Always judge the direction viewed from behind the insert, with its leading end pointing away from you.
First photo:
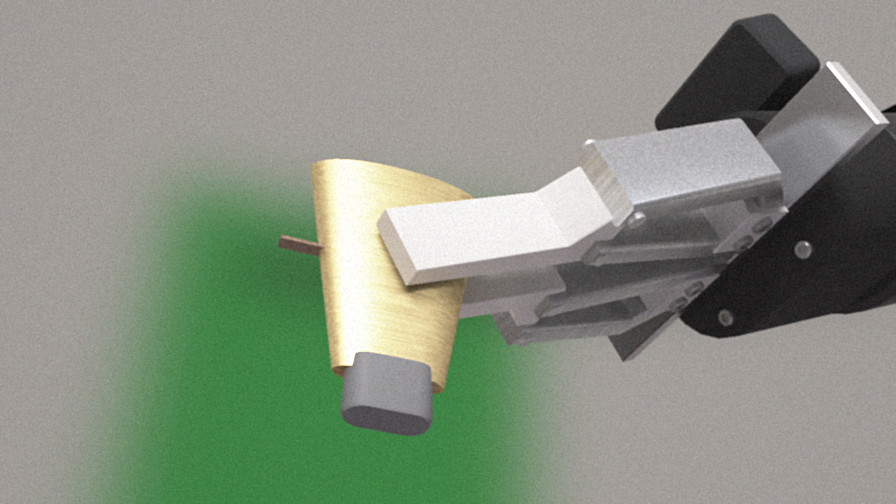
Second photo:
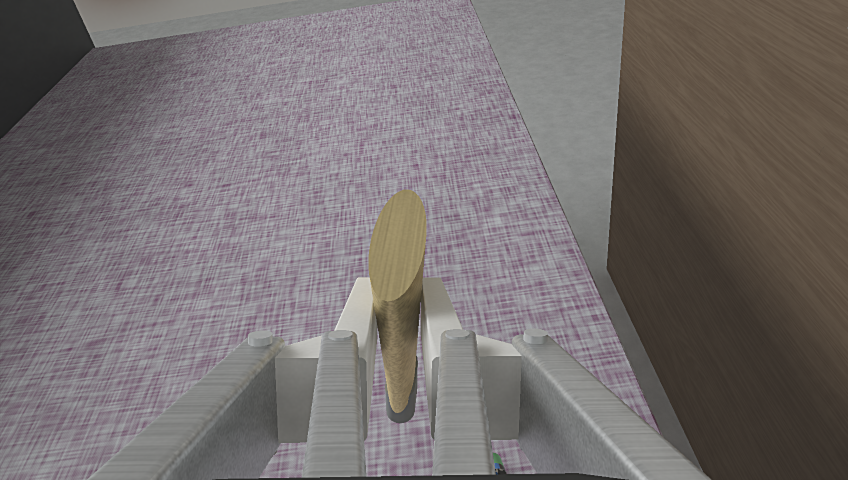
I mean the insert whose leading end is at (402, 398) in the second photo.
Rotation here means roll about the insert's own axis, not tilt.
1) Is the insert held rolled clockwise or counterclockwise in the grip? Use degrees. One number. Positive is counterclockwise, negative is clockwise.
-6
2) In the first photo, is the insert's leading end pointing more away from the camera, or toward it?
Toward
